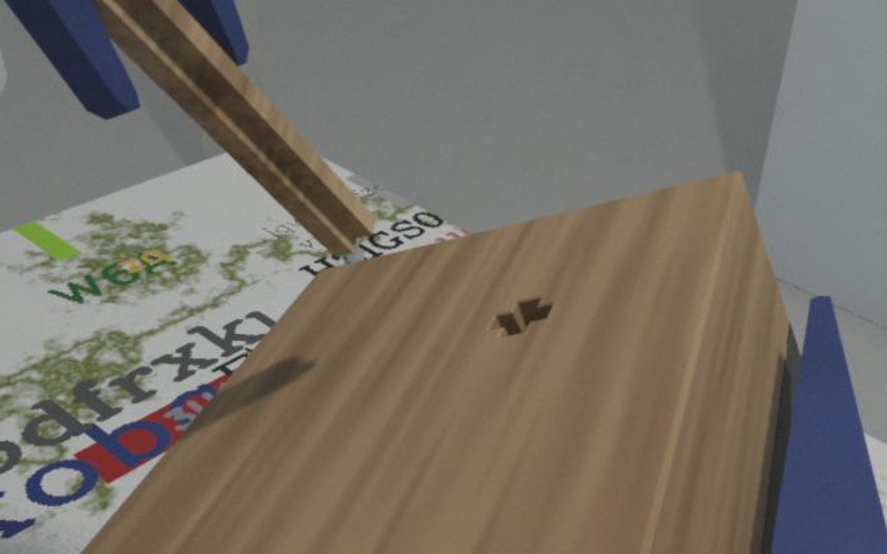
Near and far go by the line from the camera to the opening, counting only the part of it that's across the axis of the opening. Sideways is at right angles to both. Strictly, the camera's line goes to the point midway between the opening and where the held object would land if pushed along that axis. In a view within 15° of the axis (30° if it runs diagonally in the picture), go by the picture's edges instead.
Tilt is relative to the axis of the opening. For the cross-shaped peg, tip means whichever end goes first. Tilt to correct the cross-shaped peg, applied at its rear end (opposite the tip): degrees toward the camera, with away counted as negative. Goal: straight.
-24°
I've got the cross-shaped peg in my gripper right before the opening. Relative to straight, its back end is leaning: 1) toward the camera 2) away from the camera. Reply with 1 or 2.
1
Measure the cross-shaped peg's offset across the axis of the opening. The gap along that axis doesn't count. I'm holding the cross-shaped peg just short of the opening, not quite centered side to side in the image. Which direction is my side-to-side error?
Leftward.
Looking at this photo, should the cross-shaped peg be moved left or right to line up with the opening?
It should be moved right.
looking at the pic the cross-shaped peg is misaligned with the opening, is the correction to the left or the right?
to the right
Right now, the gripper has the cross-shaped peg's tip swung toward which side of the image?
Right
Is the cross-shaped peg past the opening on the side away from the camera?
Yes
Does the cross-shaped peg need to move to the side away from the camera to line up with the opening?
No
